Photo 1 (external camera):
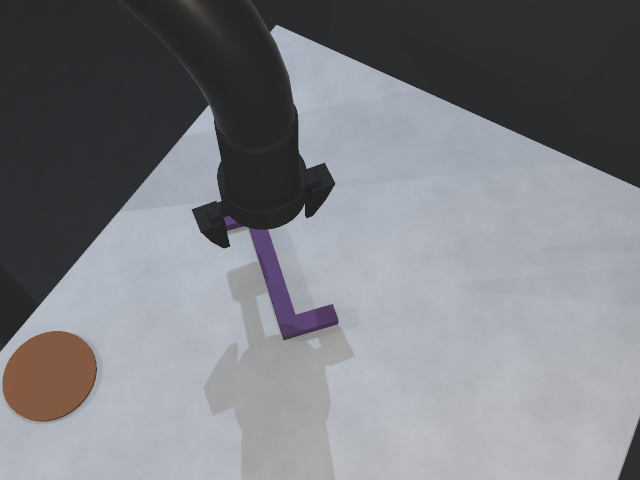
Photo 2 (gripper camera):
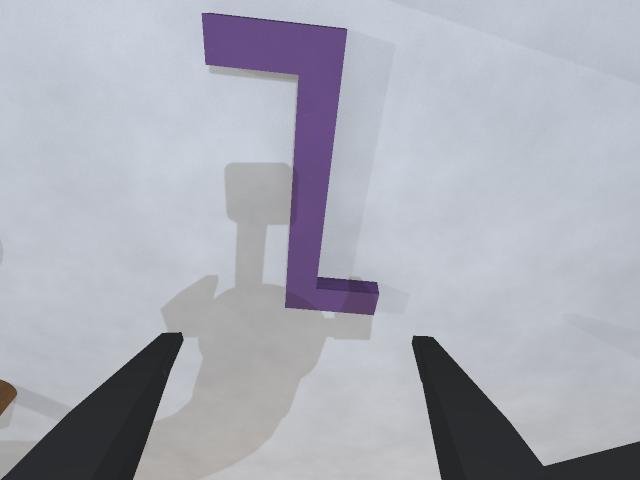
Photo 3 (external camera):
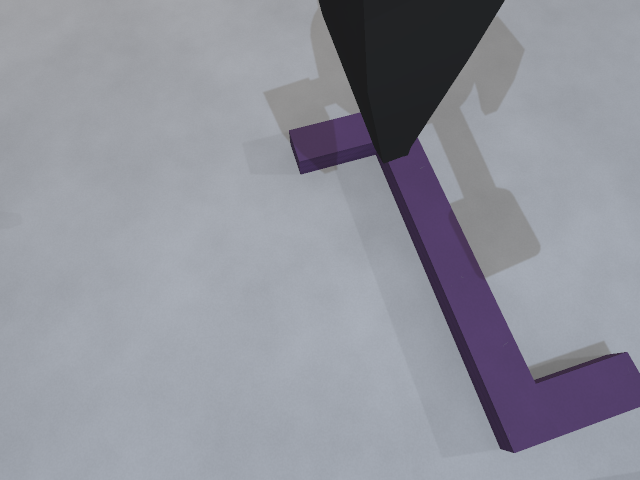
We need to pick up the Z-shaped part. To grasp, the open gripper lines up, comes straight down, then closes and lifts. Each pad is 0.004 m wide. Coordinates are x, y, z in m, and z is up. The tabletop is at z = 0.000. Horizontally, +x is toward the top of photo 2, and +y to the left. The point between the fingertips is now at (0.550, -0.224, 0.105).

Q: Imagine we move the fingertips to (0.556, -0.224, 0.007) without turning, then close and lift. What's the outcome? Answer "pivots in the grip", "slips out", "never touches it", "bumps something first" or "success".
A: success

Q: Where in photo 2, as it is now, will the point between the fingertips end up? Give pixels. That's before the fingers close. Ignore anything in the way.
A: (309, 196)

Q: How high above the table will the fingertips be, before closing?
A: 0.007 m

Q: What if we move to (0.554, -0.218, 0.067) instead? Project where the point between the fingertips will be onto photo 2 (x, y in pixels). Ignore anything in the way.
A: (289, 260)

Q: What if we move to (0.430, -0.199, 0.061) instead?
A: (270, 409)

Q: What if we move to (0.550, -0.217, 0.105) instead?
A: (279, 337)

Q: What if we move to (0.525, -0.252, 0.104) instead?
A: (372, 379)

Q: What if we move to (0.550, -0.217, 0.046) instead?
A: (291, 243)

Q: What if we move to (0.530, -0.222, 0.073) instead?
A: (300, 310)

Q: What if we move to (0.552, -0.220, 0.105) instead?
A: (287, 330)

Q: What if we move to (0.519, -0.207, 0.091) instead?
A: (265, 358)
